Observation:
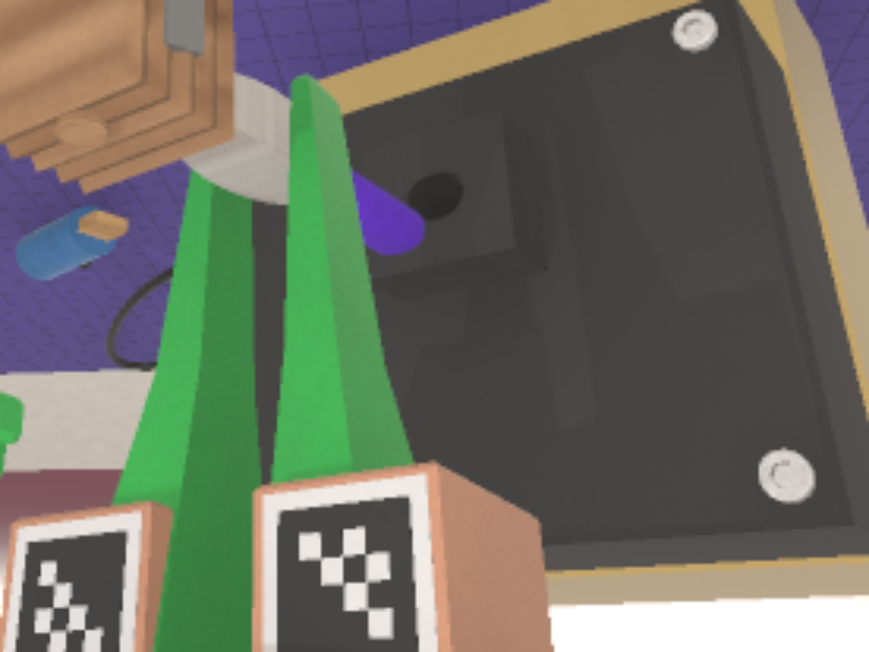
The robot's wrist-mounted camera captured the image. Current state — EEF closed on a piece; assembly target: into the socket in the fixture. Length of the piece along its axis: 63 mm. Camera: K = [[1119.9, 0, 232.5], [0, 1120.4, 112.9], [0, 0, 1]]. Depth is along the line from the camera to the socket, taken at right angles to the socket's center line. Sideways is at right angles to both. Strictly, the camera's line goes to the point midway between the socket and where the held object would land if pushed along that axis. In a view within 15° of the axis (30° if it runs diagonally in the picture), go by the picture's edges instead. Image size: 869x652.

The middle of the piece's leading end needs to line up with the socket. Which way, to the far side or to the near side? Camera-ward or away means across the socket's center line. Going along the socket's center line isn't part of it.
far side
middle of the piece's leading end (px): (399, 233)
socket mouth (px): (433, 195)
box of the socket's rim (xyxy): [405, 171, 461, 219]
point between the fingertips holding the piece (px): (270, 102)
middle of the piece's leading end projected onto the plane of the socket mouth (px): (440, 259)
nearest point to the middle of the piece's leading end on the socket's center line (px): (392, 167)
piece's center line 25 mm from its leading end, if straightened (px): (290, 166)
